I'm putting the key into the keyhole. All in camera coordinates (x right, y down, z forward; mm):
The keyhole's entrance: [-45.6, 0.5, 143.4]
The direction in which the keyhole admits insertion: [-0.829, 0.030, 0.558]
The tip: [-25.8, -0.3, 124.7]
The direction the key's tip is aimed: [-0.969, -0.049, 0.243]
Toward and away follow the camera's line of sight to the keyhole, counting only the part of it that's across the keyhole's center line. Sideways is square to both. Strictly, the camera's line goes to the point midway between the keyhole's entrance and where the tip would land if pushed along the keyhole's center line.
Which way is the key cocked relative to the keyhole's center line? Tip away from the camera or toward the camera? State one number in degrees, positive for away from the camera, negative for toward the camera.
-20

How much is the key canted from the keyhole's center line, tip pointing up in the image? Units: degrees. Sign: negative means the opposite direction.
5

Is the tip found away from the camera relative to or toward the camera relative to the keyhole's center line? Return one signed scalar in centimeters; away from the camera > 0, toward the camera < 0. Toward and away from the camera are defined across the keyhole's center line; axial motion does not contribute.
-0.44
